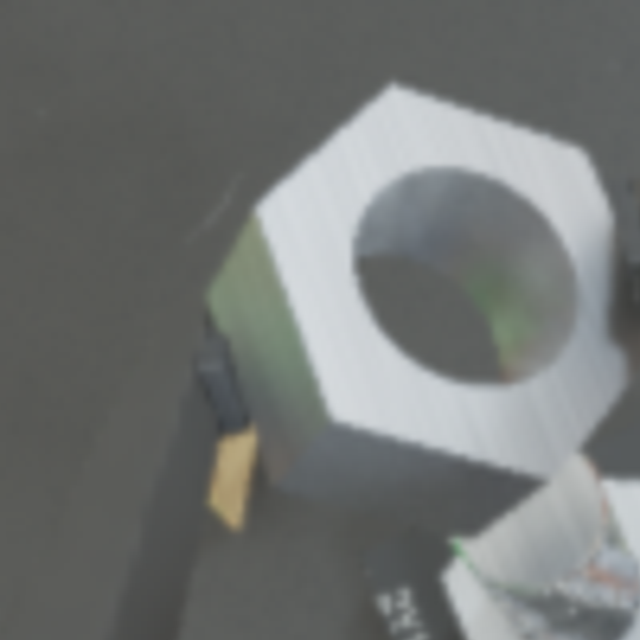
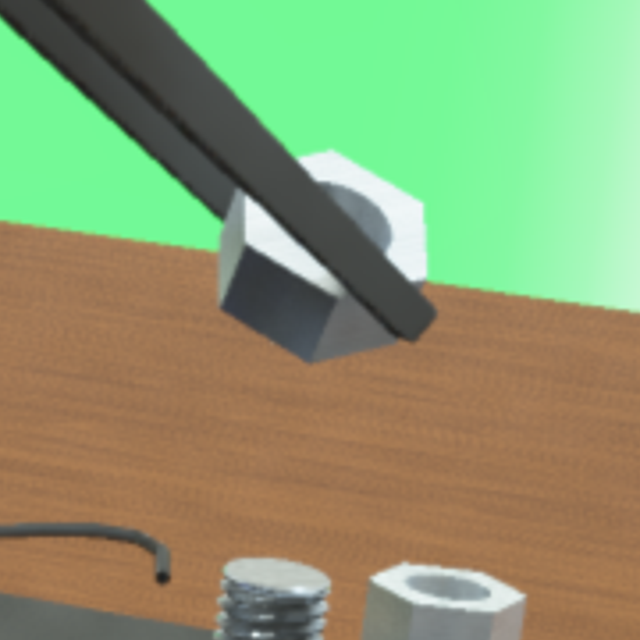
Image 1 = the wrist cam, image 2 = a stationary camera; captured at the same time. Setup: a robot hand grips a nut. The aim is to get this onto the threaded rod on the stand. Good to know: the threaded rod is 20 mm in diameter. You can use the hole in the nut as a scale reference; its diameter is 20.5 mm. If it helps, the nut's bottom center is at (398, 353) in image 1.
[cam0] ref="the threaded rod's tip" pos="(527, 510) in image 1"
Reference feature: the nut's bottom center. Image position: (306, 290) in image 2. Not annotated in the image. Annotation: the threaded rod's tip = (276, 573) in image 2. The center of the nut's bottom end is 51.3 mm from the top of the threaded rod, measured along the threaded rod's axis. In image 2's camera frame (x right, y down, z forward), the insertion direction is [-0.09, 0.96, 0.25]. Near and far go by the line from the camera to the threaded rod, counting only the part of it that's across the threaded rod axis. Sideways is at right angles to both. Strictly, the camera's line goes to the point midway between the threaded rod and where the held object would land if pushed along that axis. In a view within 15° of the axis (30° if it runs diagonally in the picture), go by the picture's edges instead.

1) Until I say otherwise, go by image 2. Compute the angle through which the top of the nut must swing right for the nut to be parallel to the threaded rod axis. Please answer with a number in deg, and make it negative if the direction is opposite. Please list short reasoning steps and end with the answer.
Bottom at (306, 290)
10 mm back along its center line: (323, 251)
If it were straight, that would be at (313, 235)
The difference has a component of 11.6 px right
At about 5.78 px/mm, that's 11.6 / 5.78 = 2.0 mm
Its top leans asin(2.0 / 10) = 12° that way, so its bottom points left
Final answer: -12
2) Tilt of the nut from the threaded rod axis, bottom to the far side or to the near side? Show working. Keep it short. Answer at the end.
If it were straight, the nut would be seen about 79° from end-on
It's seen about 48° from end-on
Its top leans 79 - 48 = 31° to the near side, so its bottom points to the far side
Final answer: far side
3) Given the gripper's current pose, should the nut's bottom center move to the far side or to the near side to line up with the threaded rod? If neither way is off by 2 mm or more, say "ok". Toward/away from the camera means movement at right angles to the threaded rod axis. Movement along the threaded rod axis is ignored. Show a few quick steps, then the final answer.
Image 2: bottom at (306, 290), threaded rod at (276, 573)
Image 1: bottom at (398, 353), threaded rod at (527, 510)
Let g be the gap along the axis, d the offset away from image 2's camera, and s the offset to the right in image 2
s ≈ -1.2 mm
In image 2 it looks 50.2 mm out along the axis: 0.96 g + 0.28 d = 50.2
In image 1 it looks -3.3 mm across the axis (right is positive): -0.72 d + 0.7 s = -3.3
Solving: g = 51.3 mm, d = 3.4 mm
Final answer: near side
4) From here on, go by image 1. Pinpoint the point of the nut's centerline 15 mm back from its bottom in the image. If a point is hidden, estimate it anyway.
(459, 283)
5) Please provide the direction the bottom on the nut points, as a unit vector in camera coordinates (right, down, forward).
[-0.36, 0.48, 0.80]
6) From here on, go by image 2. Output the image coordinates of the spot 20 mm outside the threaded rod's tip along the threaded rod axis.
(290, 466)
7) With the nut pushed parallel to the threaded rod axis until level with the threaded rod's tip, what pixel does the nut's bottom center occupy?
(270, 567)
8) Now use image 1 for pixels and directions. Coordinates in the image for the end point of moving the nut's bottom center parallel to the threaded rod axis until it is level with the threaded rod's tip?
(497, 513)
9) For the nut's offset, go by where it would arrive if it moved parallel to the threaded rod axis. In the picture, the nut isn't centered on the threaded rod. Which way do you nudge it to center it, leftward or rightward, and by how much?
Rightward, 3.3 mm
